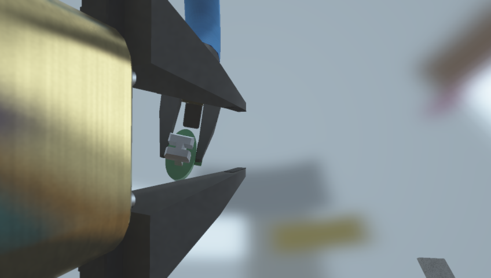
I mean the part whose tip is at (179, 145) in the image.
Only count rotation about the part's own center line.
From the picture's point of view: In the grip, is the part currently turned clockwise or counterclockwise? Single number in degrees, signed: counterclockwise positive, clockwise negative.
-4
